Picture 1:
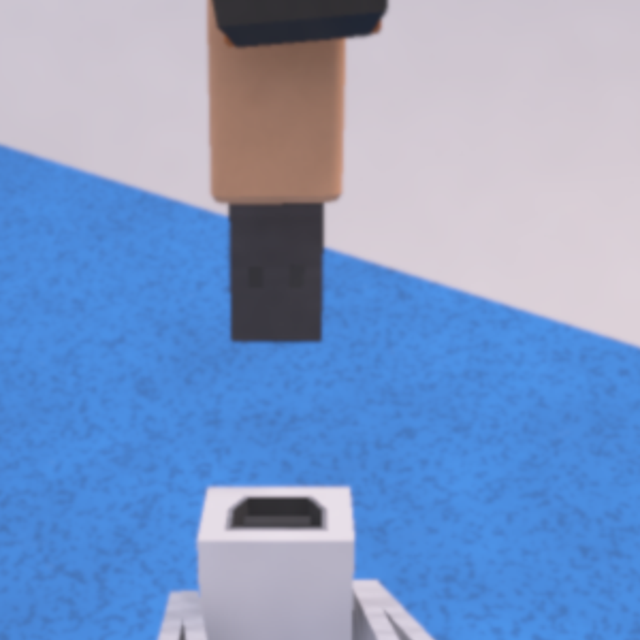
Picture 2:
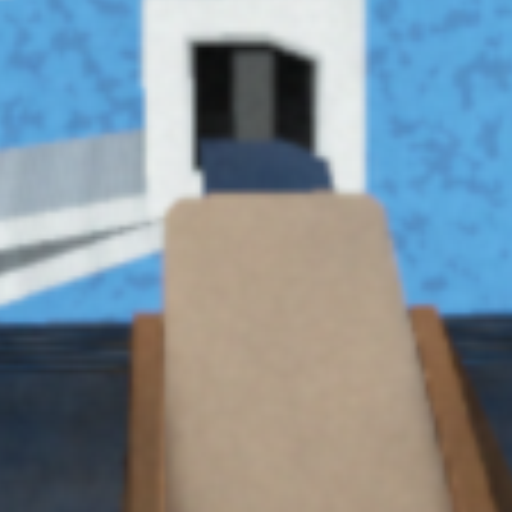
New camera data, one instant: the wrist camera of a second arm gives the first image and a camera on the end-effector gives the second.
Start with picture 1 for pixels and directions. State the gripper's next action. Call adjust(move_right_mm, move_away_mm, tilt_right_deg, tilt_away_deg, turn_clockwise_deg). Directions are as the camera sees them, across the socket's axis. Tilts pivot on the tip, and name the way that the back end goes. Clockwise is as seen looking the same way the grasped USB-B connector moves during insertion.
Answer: adjust(0.0, 0.0, 0, 0, 0)
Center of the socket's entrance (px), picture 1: (277, 512)
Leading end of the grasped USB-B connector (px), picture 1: (277, 332)
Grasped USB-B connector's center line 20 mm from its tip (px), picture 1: (277, 93)
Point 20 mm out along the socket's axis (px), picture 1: (276, 304)
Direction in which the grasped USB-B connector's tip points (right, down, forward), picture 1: [0.02, 0.90, 0.44]
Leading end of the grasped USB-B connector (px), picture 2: (265, 205)
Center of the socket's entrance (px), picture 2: (254, 106)
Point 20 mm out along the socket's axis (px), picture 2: (266, 221)
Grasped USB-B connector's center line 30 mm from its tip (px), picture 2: (291, 437)
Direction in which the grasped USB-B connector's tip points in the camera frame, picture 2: [0.00, -0.31, 0.95]
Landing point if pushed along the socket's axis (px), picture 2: (255, 107)
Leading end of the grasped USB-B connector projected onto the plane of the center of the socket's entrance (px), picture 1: (277, 512)
